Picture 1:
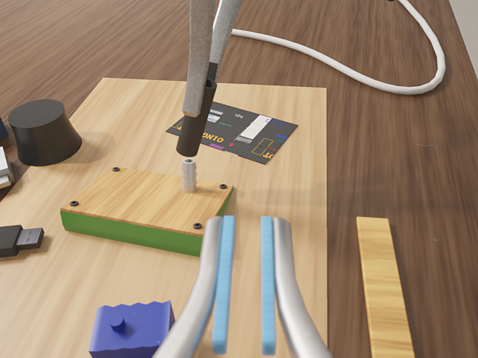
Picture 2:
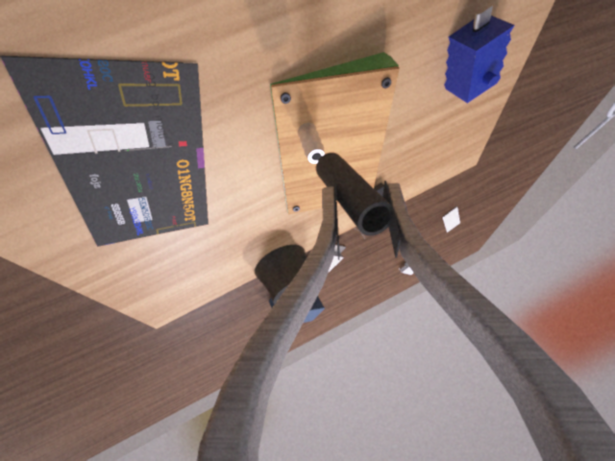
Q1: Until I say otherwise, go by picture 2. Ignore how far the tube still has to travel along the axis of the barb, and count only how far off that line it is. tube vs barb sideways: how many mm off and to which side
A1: 3.8 mm, right
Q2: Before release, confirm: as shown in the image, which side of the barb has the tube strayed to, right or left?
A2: Right
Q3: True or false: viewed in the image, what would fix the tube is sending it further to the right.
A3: False
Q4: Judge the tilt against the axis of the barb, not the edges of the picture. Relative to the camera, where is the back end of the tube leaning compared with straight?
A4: Toward the camera
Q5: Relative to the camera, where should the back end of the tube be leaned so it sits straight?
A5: Away from the camera
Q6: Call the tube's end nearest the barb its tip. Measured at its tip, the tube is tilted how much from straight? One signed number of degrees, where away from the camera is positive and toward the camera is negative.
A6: +15.0°
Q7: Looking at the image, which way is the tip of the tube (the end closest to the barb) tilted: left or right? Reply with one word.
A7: left
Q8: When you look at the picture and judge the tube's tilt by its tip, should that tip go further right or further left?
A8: The tip should go further right.
